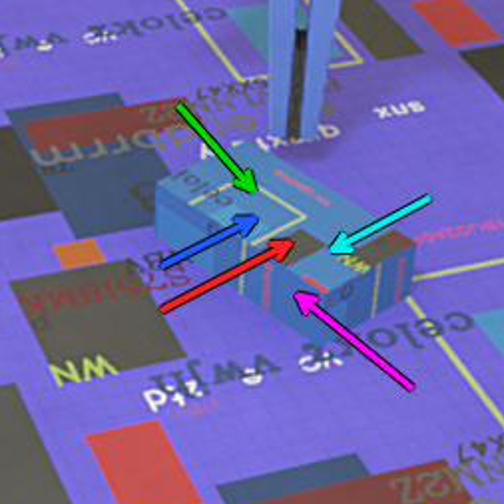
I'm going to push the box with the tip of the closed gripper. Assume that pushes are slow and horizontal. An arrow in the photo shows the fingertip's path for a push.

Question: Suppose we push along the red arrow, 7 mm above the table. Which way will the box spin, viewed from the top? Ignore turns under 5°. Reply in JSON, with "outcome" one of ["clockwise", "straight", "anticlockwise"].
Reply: {"outcome": "straight"}
